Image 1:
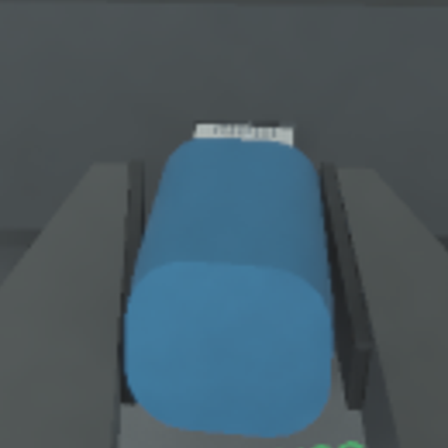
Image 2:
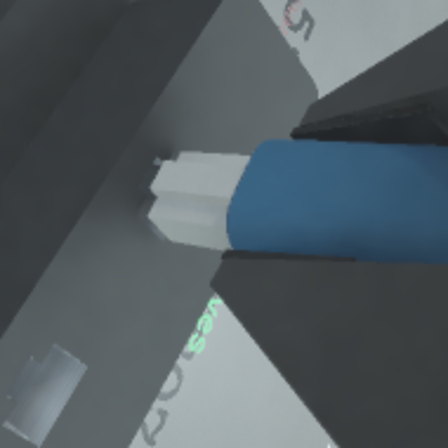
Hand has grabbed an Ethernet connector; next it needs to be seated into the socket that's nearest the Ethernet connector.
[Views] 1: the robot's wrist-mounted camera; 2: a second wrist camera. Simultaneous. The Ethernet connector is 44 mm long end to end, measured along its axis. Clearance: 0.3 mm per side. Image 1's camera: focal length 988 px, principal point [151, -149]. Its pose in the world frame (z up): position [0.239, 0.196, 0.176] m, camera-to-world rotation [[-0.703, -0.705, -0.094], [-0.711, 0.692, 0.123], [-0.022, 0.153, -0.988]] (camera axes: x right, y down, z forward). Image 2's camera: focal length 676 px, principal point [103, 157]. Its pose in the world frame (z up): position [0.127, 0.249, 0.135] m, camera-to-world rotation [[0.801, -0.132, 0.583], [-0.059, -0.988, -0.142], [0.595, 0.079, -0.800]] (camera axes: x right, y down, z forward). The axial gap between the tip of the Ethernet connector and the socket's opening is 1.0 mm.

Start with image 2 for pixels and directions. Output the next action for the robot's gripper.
Tilt the Ethernet connector's tail end 3° toward the bottom of the picture and 8° nearer to the camera, pivoting on its tip. Then guide it straight in.
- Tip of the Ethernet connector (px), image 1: [244, 152]
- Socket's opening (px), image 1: [244, 148]
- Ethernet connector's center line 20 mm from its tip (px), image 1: [238, 221]
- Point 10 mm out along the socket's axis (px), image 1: [250, 188]
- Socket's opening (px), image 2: [169, 194]
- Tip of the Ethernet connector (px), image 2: [174, 195]
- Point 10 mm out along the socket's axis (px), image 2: [218, 203]
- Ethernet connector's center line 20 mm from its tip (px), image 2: [296, 210]
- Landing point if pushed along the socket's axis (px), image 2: [169, 195]
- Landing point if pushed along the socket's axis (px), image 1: [244, 148]
